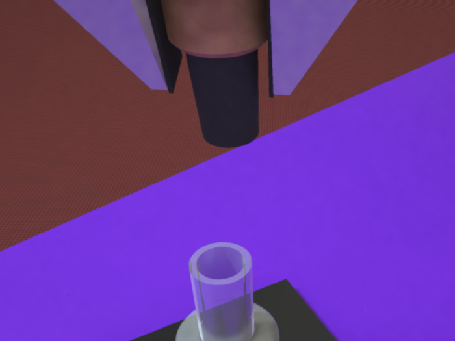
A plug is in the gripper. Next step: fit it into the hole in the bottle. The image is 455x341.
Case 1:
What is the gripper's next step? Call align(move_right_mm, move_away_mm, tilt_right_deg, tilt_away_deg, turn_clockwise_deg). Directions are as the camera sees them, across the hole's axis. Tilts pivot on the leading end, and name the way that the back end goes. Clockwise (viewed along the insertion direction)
align(-4.4, 8.4, 3, 5, 0)
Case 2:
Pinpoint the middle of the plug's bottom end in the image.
(230, 131)
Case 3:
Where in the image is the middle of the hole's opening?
(220, 262)
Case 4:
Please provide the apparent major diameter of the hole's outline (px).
49 px
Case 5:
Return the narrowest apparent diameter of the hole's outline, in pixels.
32 px
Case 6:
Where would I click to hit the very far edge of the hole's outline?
(219, 246)
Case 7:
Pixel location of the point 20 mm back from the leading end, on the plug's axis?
(218, 17)
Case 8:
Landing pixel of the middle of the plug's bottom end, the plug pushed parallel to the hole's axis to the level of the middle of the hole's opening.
(240, 284)
